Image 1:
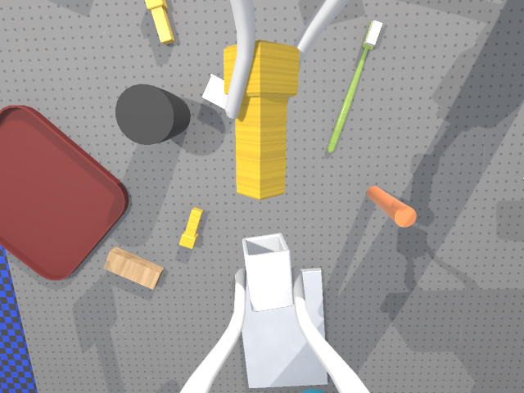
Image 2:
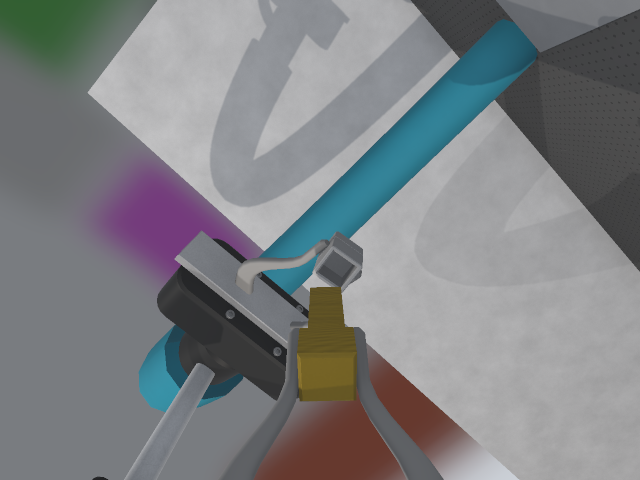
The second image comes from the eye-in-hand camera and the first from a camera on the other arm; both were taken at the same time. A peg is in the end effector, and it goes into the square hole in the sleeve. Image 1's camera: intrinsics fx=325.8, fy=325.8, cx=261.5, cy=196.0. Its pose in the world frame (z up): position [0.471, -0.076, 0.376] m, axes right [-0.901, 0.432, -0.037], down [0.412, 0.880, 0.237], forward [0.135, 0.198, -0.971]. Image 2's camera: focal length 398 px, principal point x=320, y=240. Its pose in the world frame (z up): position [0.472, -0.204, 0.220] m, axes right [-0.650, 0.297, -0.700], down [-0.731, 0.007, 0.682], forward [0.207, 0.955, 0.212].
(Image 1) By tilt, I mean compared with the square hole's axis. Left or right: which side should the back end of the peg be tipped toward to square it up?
Left
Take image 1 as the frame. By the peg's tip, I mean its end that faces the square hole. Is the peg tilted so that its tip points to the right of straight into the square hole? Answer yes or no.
no
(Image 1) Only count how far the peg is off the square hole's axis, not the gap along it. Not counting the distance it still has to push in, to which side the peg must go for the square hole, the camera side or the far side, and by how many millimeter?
To the far side, 4.8 mm.
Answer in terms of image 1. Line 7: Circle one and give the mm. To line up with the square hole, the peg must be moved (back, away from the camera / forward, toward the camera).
Back, away from the camera, 4.8 mm
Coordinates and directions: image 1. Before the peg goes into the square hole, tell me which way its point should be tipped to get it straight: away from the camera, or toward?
Away
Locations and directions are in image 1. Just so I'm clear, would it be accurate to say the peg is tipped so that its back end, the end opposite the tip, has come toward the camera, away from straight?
No
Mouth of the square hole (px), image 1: x=264, y=244
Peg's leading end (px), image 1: x=260, y=194
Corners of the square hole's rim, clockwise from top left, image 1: x=247, y=239, x=278, y=234, x=284, y=249, x=250, y=254
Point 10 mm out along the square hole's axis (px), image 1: x=262, y=219
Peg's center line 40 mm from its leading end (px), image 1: x=261, y=70
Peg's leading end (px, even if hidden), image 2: x=325, y=299
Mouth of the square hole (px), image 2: x=337, y=270
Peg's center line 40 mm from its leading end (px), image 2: x=327, y=364
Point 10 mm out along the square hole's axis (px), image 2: x=335, y=279
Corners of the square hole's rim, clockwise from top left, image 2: x=334, y=251, x=357, y=267, x=340, y=288, x=317, y=272
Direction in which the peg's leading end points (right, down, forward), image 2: [0.00, -0.33, 0.94]
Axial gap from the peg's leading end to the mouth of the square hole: 21.5 mm
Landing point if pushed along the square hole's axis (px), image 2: x=330, y=278
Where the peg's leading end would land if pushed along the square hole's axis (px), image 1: x=266, y=249
